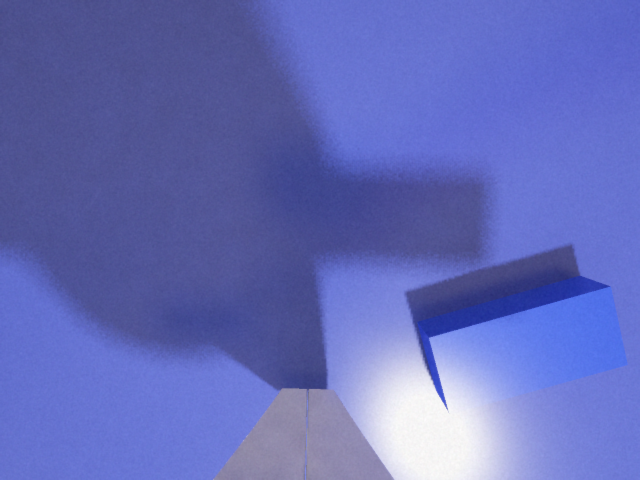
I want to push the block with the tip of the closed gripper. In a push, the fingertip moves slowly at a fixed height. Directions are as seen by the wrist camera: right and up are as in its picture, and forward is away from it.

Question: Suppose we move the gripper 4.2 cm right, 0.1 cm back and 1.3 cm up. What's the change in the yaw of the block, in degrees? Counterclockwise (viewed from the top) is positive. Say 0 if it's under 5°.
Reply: 0

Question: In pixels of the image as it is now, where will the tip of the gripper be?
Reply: (471, 350)

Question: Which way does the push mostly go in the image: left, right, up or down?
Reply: right

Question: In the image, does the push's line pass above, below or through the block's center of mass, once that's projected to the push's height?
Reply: Through it

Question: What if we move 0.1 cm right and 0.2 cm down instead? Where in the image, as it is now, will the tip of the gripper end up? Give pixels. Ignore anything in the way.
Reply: (313, 405)
